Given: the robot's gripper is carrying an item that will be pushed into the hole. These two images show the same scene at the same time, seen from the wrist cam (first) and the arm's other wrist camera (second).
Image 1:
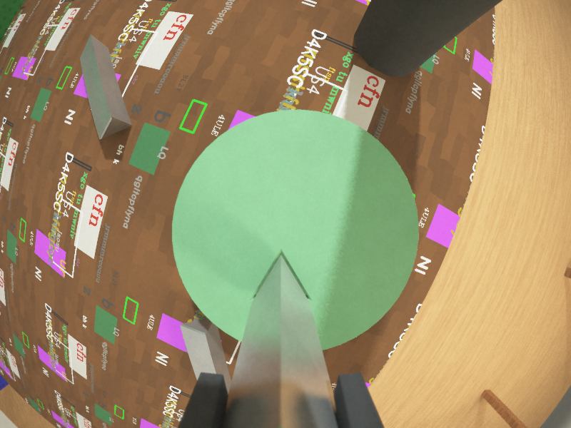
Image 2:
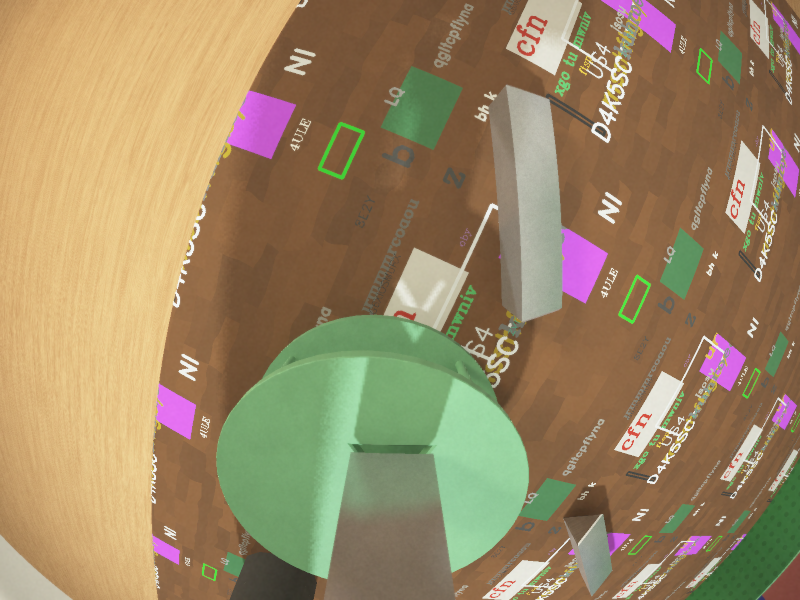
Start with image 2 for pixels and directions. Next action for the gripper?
It's lined up and straight, so slide it straight in.
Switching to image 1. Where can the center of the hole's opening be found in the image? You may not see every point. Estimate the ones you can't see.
(280, 284)
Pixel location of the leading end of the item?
(280, 286)
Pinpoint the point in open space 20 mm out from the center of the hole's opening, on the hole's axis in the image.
(280, 297)
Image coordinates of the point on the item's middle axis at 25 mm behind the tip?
(280, 304)
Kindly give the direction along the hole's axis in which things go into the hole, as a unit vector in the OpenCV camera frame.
[-0.02, -0.09, 1.00]
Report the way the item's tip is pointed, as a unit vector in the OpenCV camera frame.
[-0.02, -0.09, 1.00]
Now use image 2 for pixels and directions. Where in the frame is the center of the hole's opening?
(391, 464)
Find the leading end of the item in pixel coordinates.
(391, 469)
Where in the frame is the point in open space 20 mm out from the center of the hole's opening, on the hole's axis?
(391, 494)
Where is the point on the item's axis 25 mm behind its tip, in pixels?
(391, 509)
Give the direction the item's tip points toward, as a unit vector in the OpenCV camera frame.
[-0.01, -0.21, 0.98]
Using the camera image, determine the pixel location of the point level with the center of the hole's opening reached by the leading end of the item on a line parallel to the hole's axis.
(391, 464)
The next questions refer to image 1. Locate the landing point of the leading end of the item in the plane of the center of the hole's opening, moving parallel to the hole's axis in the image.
(280, 284)
